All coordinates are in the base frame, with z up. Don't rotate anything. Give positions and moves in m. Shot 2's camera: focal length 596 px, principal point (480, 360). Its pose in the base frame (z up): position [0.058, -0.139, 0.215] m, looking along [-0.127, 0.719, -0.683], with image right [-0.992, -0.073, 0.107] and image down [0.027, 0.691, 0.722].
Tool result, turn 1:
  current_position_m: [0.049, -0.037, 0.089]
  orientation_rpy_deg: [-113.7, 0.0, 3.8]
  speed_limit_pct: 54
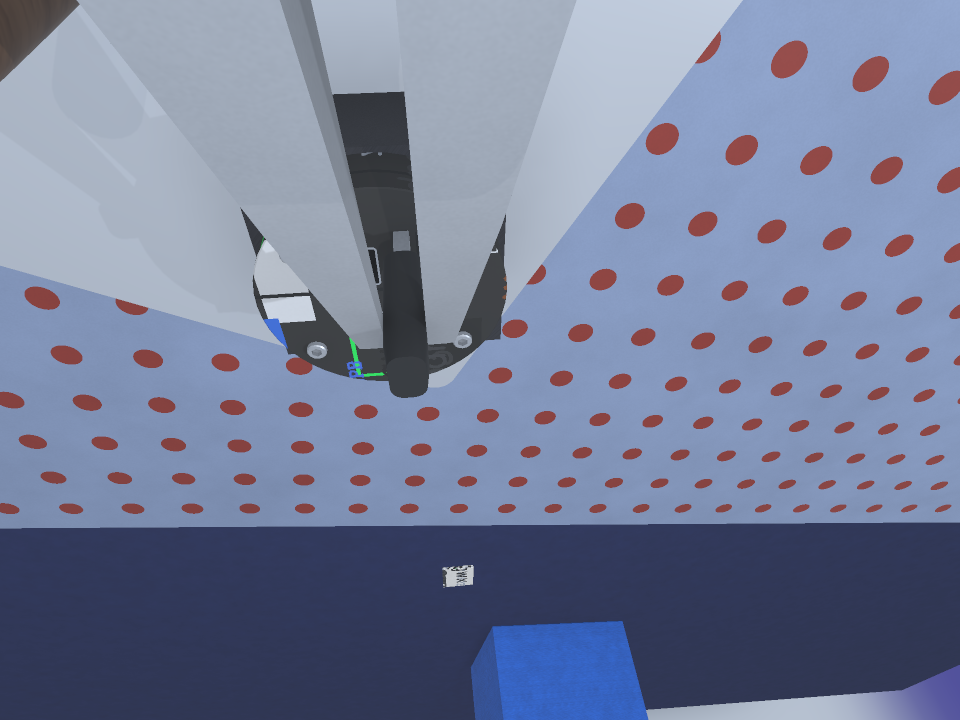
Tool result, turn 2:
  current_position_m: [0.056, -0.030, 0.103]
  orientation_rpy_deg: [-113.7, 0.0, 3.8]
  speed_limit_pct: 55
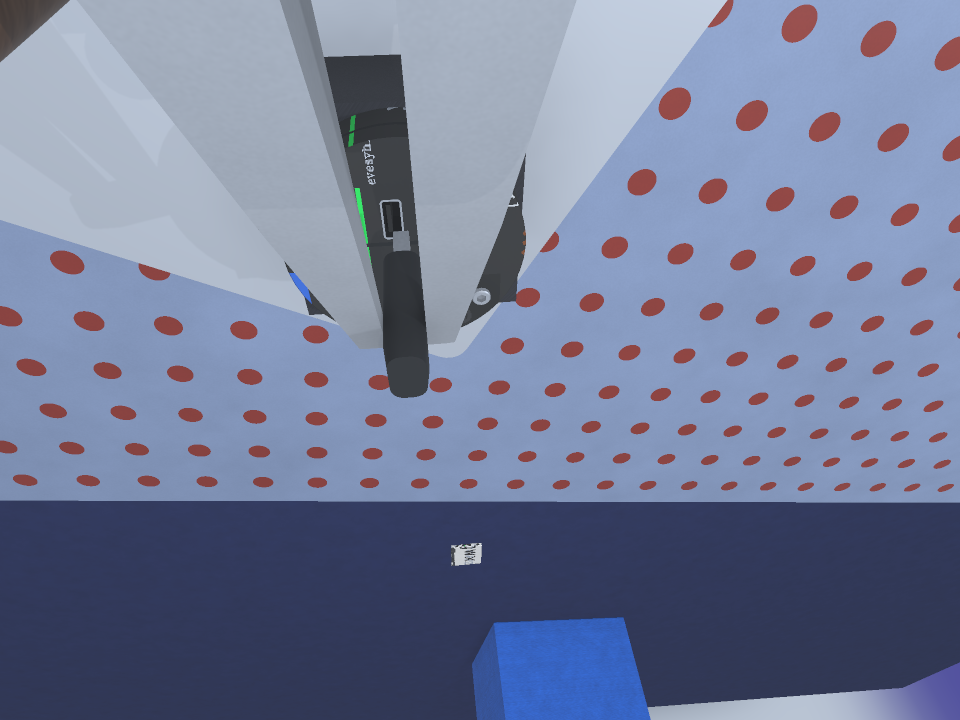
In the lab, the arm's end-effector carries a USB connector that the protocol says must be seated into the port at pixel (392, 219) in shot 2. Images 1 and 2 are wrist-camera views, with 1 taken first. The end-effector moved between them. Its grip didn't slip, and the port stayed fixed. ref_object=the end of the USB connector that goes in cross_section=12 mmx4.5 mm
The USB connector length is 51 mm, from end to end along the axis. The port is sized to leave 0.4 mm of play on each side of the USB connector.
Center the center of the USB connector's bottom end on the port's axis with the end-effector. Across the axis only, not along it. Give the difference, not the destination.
[0.003, 0.000, 0.000]
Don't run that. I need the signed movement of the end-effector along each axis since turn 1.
[0.007, 0.007, 0.014]
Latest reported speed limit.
55%
